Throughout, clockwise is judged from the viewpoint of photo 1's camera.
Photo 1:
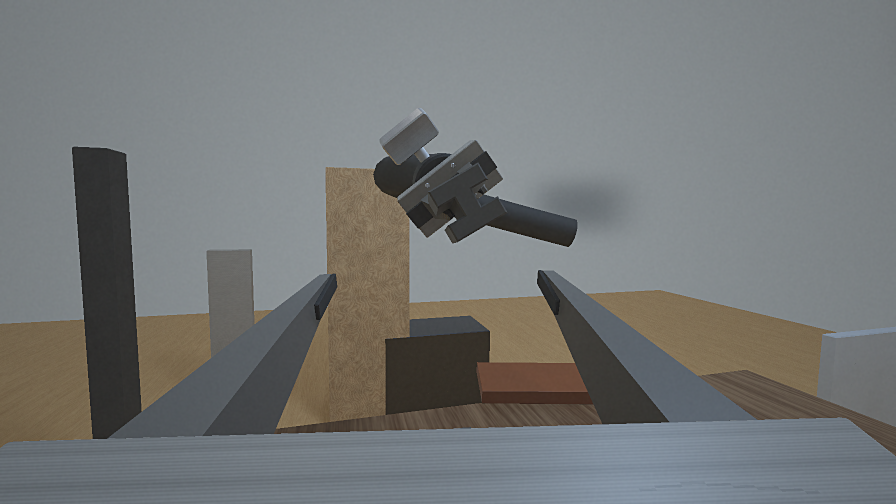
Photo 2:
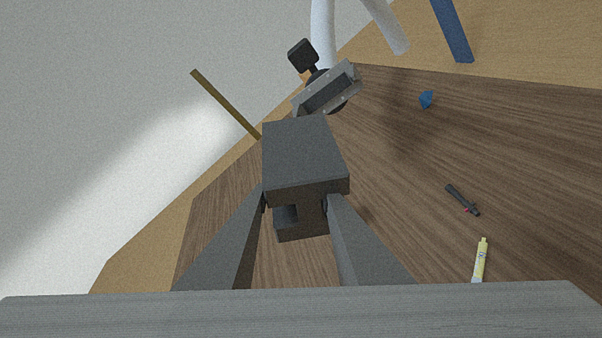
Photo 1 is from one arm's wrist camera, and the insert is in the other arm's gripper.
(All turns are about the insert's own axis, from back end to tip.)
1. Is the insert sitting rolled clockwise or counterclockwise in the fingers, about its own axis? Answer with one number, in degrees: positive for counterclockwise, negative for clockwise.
-7

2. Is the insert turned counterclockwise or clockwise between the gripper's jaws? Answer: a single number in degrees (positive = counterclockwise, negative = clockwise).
-7
